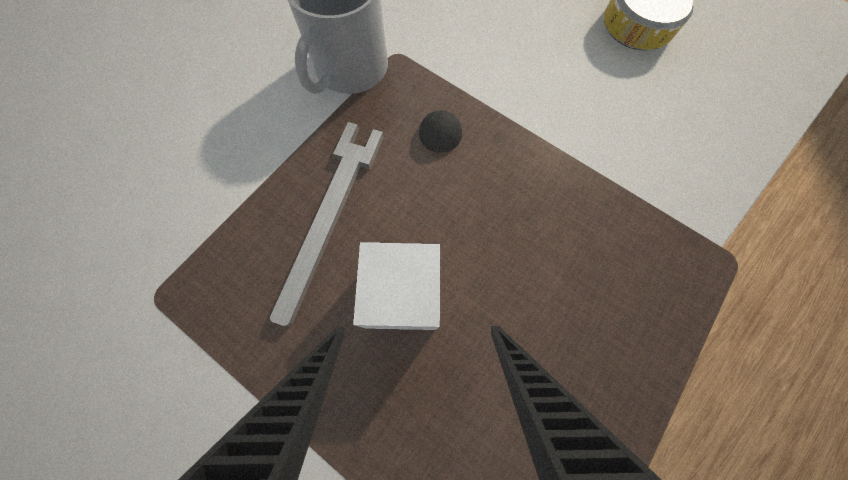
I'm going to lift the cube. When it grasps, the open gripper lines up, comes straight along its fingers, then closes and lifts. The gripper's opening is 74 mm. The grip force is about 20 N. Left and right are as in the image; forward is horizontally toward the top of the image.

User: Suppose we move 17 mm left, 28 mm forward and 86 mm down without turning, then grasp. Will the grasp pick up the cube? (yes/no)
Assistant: yes
